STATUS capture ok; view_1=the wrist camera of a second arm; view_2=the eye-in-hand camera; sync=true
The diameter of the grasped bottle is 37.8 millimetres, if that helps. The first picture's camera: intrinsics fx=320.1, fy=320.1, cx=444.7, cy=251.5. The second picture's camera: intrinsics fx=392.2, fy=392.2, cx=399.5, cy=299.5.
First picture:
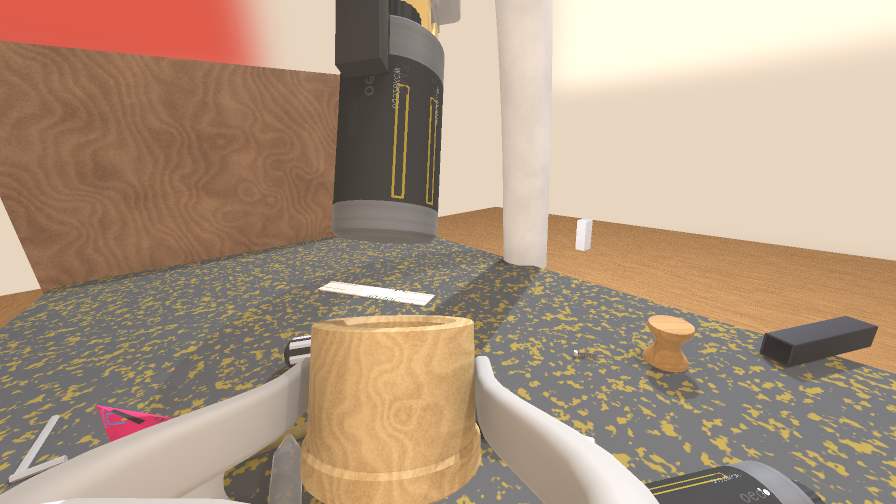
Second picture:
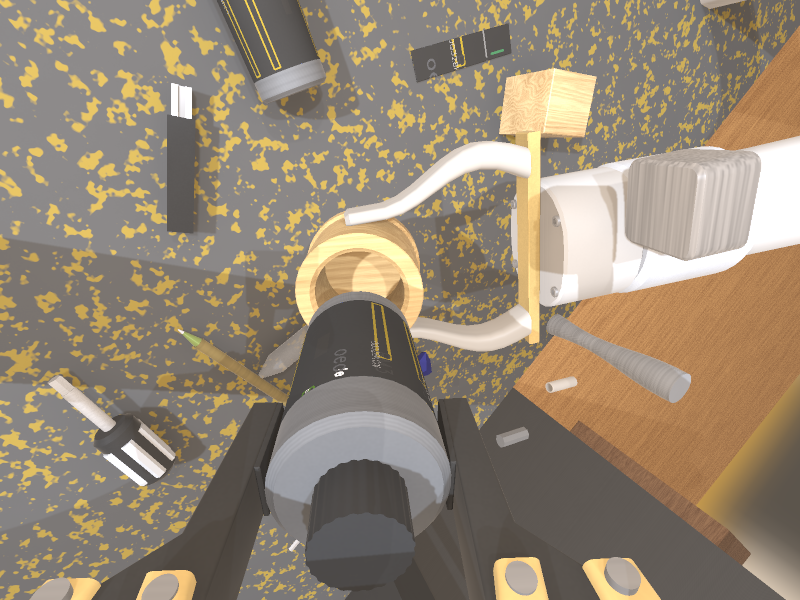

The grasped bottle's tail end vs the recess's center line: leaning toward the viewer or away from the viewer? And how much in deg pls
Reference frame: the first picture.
Toward, 5°

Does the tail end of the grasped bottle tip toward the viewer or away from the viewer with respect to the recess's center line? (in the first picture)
Toward

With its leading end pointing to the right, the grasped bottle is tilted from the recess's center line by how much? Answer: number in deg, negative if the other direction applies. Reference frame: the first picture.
-2

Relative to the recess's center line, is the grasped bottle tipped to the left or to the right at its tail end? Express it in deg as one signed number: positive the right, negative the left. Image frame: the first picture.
2
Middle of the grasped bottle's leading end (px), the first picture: [385, 240]
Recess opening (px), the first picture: [395, 320]
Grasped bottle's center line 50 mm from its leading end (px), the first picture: [392, 107]
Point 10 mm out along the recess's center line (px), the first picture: [396, 292]
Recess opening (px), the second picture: [359, 296]
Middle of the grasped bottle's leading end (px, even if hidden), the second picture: [358, 337]
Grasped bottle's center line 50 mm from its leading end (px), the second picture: [359, 424]
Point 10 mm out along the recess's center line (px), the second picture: [358, 305]
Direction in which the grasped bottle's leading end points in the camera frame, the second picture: [-0.10, -0.35, 0.93]
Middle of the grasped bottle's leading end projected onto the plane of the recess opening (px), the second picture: [362, 304]
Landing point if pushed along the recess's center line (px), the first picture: [384, 321]

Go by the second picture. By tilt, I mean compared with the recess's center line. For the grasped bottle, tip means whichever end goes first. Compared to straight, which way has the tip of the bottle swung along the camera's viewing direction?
Away from the camera
